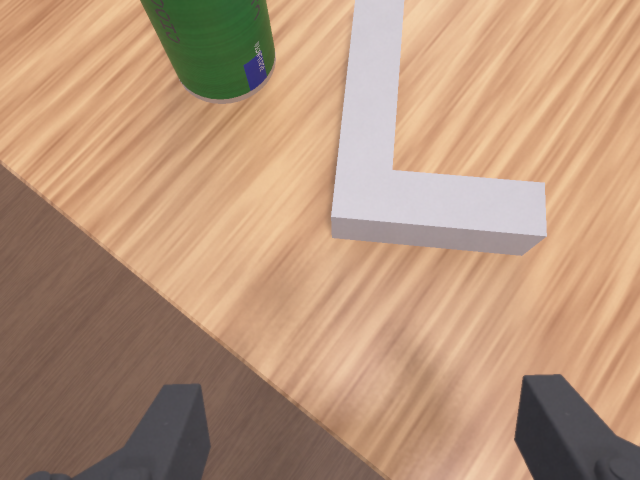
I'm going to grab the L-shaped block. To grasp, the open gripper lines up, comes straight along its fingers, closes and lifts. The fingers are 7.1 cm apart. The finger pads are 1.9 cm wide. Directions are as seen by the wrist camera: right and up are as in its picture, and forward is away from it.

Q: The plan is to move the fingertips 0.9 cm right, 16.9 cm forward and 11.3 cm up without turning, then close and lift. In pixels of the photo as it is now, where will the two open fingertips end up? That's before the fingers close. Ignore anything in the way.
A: (290, 116) and (412, 111)

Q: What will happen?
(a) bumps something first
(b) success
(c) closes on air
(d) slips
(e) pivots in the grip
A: b

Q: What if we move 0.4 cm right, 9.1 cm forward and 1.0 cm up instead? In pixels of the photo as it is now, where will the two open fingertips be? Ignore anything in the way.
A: (268, 312) and (438, 307)

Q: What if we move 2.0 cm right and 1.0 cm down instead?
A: (291, 460) and (604, 453)

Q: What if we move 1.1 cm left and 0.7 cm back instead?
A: (146, 428) and (477, 420)
